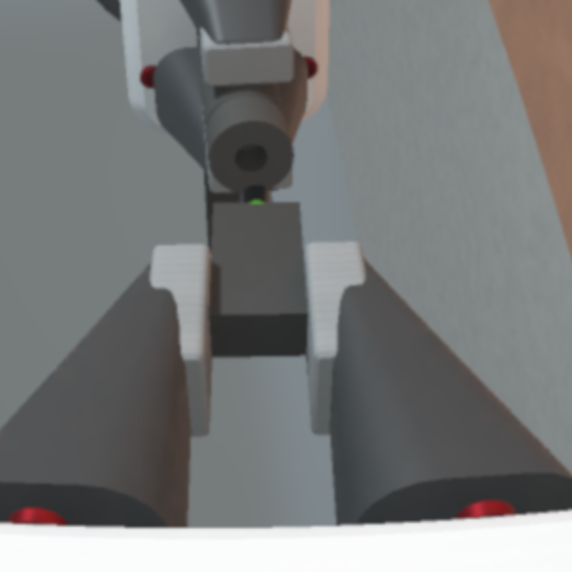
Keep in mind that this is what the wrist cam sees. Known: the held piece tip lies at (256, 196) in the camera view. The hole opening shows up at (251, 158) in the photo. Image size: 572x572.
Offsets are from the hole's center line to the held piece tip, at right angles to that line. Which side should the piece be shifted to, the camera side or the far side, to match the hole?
The camera side, 2.9 mm.
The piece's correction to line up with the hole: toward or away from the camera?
Toward
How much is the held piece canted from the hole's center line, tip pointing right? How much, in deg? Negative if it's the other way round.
5.3
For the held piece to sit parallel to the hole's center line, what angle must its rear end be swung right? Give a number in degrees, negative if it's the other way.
5.3
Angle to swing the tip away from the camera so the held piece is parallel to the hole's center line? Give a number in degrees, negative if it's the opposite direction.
1.4
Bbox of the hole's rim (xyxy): [234, 144, 267, 172]
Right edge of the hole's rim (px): (267, 155)
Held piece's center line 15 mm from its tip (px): (257, 267)
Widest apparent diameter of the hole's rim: 33 px
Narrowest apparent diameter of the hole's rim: 28 px
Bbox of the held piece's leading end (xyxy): [240, 184, 272, 209]
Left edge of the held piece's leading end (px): (240, 198)
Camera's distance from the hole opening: 13.5 cm
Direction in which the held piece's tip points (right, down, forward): [-0.01, -0.58, 0.82]
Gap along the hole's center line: 5.5 mm
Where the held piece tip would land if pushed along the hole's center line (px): (252, 175)
